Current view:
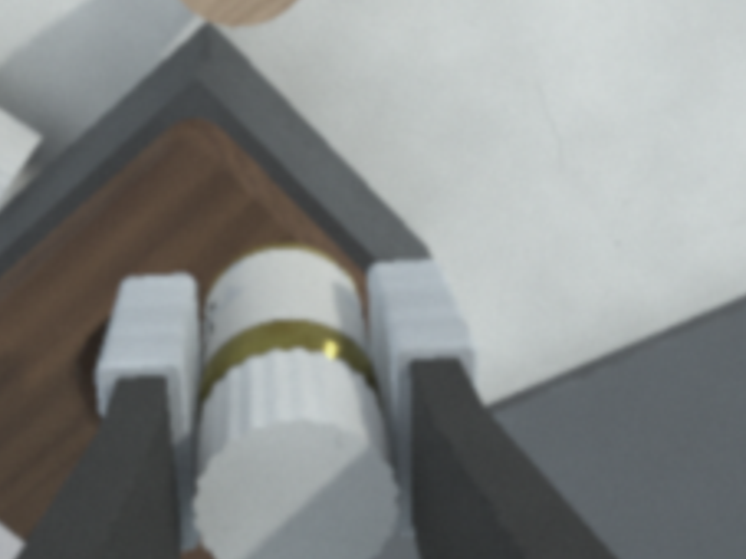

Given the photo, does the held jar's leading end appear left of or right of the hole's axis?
right

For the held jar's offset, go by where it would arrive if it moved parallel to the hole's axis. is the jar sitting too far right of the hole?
yes

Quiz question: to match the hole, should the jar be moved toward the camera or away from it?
Away from it

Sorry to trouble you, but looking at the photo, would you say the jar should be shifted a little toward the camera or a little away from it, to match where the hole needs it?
away

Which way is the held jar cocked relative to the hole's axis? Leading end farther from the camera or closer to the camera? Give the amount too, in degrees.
farther, 1°

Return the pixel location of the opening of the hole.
(153, 378)

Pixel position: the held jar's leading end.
(282, 305)

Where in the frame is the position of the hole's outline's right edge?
(231, 382)

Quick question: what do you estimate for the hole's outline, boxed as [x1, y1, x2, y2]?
[75, 310, 231, 444]

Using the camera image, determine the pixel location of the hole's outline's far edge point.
(150, 444)

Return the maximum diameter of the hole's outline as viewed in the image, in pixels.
156 px

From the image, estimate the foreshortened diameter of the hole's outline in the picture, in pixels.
133 px

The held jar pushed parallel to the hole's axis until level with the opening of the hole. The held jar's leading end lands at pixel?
(279, 265)
